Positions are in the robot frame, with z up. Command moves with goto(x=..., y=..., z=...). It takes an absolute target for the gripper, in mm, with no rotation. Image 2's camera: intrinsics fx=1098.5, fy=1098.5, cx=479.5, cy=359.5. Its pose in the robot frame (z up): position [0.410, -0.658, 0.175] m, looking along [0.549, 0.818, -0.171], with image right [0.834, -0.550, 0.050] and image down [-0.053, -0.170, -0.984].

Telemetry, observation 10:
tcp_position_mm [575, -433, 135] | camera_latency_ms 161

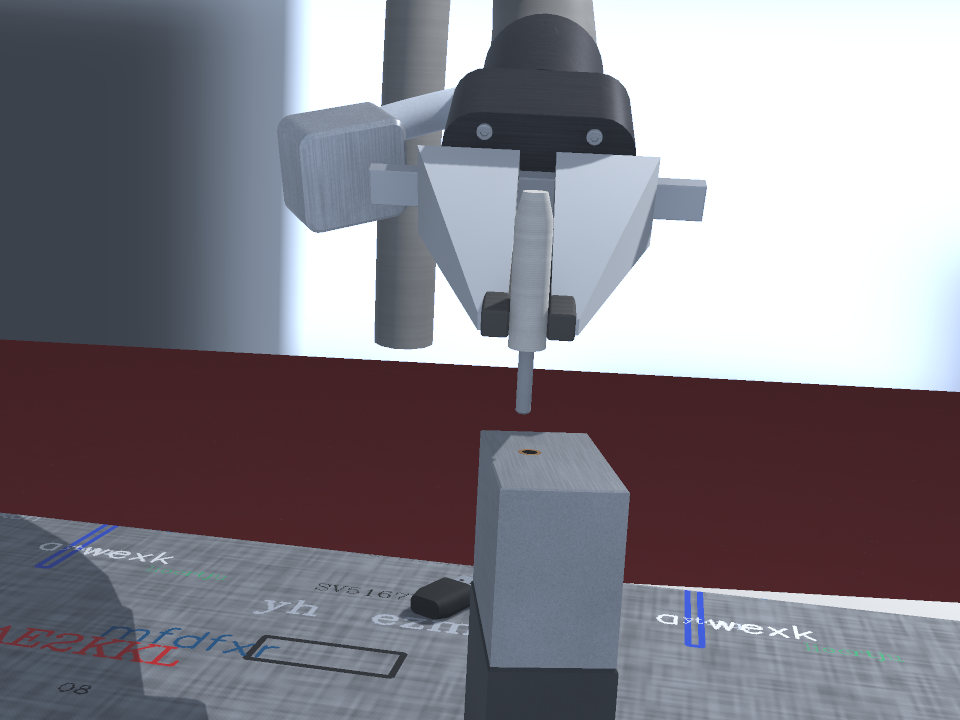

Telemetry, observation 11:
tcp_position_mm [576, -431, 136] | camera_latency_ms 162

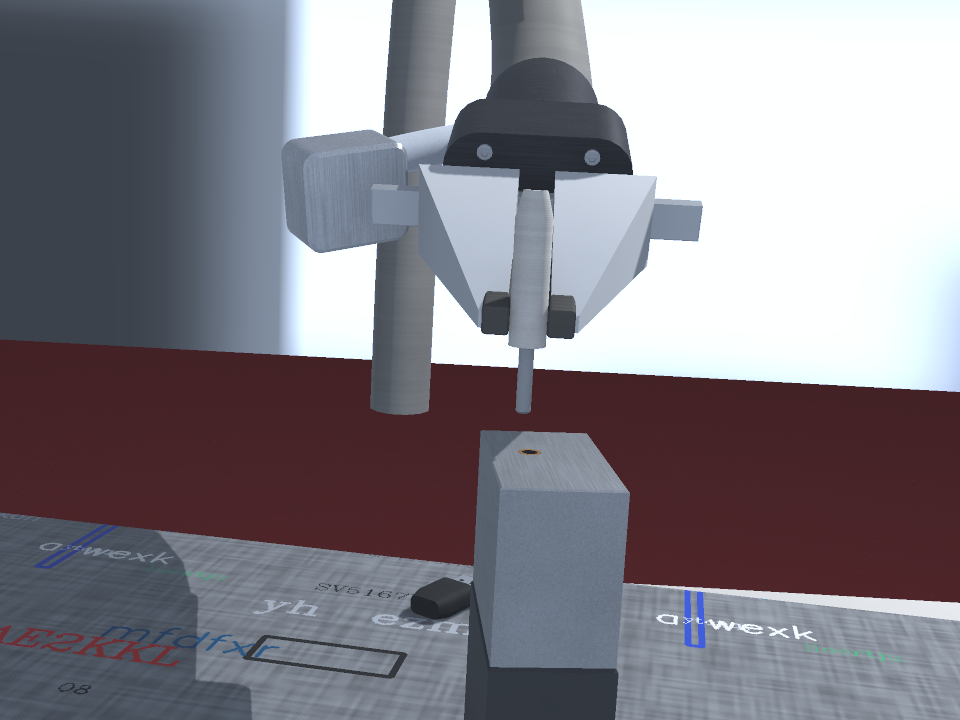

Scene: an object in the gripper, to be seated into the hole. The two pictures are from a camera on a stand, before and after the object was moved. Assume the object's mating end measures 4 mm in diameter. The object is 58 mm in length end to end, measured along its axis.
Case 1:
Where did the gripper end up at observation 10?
[575, -433, 135]
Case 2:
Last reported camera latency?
162 ms
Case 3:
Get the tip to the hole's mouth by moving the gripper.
goto(x=579, y=-430, z=125)
